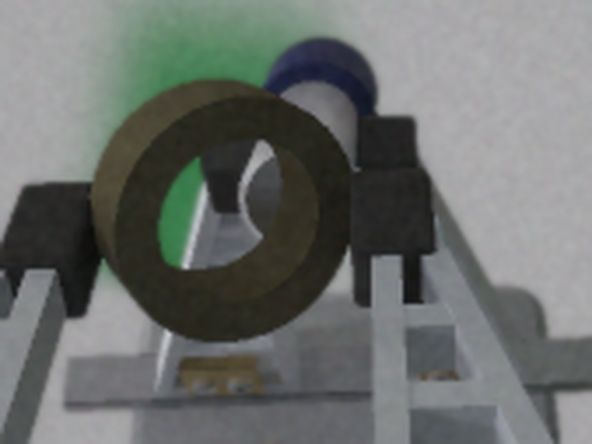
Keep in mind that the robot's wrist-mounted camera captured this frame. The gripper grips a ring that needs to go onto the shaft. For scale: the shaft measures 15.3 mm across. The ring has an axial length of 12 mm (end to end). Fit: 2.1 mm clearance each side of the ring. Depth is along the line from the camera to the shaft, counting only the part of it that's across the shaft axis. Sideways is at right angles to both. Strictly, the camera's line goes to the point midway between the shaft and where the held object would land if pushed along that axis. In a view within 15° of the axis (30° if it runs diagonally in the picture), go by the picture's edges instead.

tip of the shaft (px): [295, 200]
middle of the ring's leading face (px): [208, 194]
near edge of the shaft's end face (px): [313, 154]
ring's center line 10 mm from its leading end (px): [237, 217]
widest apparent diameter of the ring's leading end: 242 px
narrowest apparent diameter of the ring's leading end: 215 px
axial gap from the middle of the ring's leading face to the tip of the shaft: 8.4 mm
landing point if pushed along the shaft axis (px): [217, 177]

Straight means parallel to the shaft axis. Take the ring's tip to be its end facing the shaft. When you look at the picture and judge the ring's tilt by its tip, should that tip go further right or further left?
The tip should go further right.
